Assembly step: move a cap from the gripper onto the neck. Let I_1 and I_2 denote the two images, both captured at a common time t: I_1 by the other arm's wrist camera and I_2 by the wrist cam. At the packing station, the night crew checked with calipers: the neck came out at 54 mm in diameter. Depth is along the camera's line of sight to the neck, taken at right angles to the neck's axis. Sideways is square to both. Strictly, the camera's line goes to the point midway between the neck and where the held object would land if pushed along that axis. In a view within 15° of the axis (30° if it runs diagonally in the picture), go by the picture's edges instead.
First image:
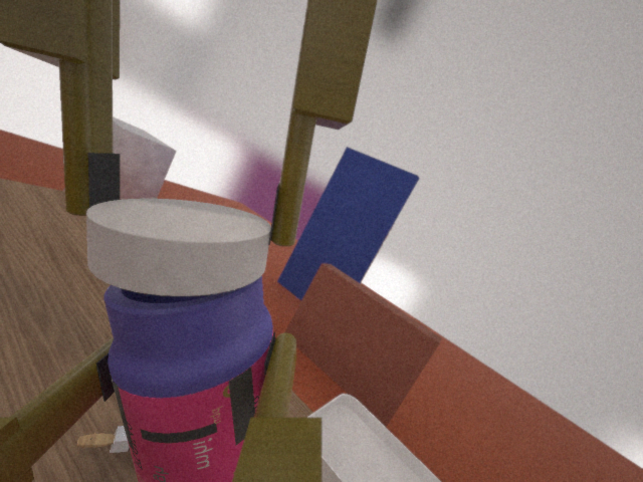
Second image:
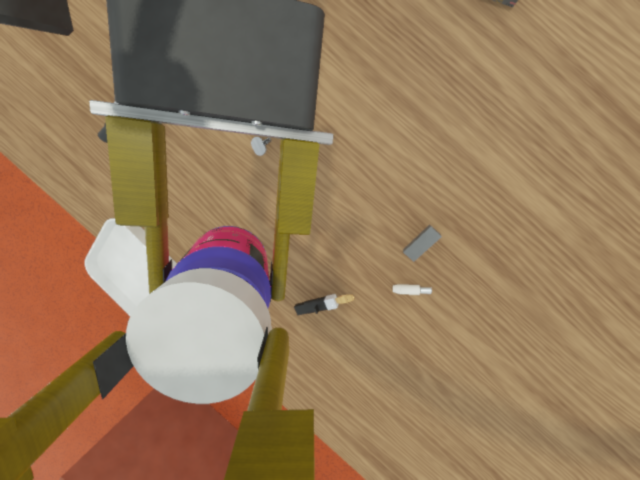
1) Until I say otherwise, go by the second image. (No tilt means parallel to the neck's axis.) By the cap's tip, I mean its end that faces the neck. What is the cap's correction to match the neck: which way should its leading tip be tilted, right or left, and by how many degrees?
Left, 10 degrees

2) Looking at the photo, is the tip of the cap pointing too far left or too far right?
It's pointing too far right.
